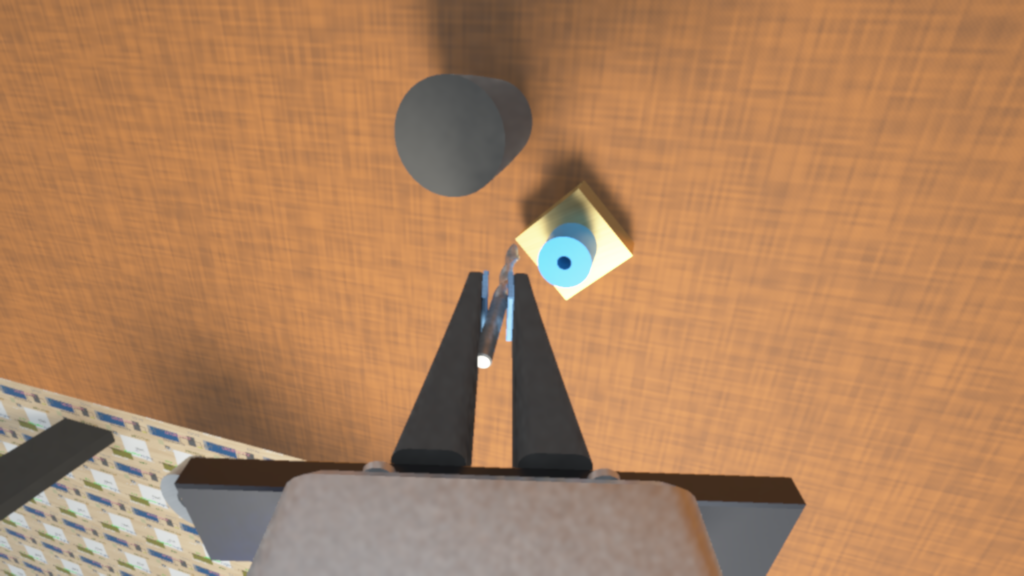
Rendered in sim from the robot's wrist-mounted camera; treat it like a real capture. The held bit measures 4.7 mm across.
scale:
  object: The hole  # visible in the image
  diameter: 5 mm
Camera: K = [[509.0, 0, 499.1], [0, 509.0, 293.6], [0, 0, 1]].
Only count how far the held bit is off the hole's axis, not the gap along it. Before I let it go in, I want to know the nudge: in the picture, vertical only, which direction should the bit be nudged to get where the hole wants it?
Down
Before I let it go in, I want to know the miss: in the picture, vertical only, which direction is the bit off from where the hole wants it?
Up
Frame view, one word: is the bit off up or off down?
up
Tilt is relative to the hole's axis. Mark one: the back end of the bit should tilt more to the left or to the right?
left
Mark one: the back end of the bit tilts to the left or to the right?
right
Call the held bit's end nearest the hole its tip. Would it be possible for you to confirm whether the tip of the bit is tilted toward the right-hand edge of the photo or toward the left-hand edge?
It is tilted toward the left-hand edge.
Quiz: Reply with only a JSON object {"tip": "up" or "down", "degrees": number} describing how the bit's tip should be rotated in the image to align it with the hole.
{"tip": "down", "degrees": 10}
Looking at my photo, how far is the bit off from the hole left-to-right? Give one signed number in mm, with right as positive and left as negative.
-15.9 mm
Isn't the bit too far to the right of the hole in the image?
No
